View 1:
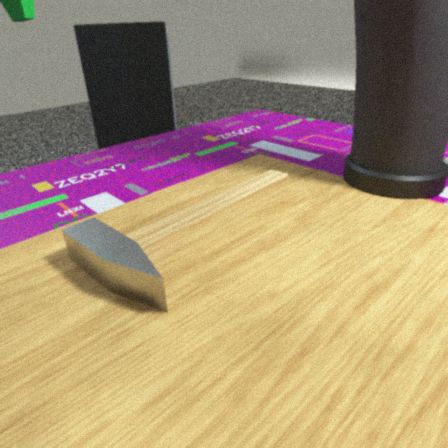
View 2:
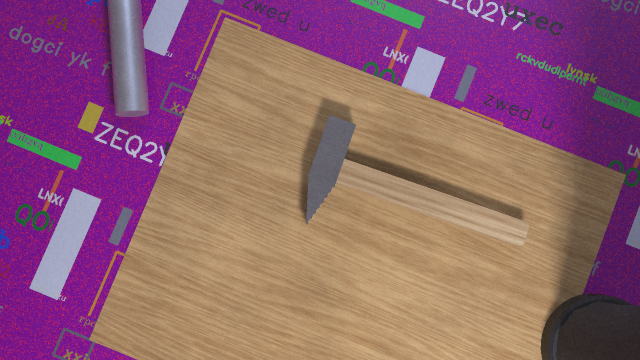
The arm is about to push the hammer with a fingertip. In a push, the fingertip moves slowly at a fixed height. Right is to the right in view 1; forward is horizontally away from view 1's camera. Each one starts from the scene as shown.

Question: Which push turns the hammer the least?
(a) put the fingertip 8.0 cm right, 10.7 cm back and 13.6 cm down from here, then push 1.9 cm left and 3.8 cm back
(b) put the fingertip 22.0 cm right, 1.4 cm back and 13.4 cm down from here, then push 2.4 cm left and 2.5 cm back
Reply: (b)

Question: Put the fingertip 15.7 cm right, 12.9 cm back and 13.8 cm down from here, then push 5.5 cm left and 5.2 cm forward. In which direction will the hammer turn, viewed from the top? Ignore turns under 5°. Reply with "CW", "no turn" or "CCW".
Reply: CCW

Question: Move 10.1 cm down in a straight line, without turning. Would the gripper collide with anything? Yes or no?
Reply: No

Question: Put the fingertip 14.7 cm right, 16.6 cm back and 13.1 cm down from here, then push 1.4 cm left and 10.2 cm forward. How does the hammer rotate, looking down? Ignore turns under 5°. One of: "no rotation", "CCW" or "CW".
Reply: CCW

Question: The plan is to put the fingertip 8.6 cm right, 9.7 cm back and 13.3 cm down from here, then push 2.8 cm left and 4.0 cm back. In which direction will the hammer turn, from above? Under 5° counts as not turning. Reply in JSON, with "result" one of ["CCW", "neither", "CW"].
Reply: {"result": "CCW"}

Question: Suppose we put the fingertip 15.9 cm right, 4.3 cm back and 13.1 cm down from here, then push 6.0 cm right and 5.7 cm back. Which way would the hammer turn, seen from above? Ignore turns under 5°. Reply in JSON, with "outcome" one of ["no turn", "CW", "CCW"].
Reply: {"outcome": "CW"}

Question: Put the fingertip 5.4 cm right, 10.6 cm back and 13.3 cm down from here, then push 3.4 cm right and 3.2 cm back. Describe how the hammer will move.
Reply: It slides along with almost no turn.
